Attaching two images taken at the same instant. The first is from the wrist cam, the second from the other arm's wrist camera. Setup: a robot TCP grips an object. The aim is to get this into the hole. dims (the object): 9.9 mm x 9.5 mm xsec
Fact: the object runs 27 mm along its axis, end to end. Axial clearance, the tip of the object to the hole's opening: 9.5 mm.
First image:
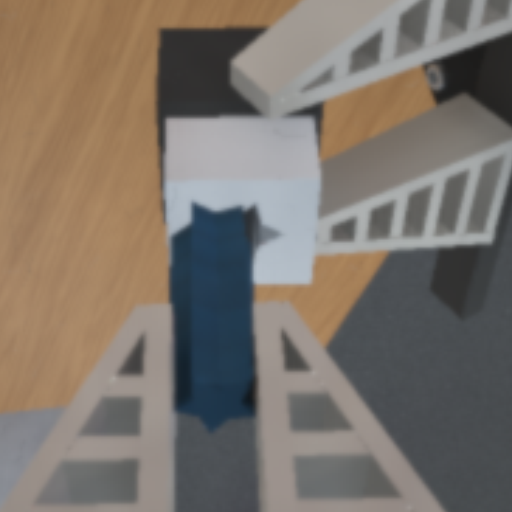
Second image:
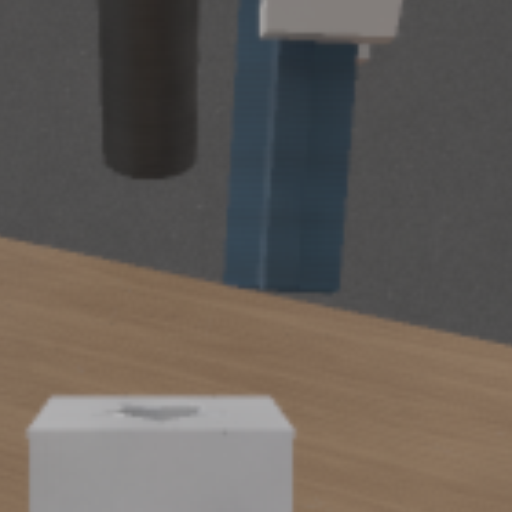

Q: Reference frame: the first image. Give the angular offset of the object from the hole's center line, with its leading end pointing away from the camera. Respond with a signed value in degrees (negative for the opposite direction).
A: +3
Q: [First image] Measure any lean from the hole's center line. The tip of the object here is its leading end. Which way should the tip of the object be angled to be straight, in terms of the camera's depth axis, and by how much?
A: Toward the camera, 3°
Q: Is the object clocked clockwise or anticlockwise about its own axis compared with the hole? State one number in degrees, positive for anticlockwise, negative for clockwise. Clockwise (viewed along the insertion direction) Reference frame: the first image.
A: -26
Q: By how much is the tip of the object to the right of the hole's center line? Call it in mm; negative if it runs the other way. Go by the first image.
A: -3.7
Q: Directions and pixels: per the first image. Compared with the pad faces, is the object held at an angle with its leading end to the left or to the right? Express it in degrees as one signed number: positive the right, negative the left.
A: 0
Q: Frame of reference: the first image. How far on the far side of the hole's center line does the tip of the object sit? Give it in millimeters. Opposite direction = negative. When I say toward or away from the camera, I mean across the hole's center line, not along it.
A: -10.4
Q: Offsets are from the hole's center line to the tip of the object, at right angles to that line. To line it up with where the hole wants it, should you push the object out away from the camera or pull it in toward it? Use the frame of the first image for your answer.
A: Push out
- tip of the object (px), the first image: (212, 228)
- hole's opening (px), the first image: (241, 235)
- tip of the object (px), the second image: (286, 290)
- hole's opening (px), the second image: (160, 411)
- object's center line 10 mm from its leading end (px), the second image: (295, 162)
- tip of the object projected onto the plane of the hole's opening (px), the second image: (284, 405)
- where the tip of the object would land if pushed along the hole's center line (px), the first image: (211, 176)
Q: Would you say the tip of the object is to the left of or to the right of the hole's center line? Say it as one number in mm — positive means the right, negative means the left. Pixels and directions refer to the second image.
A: +10.1
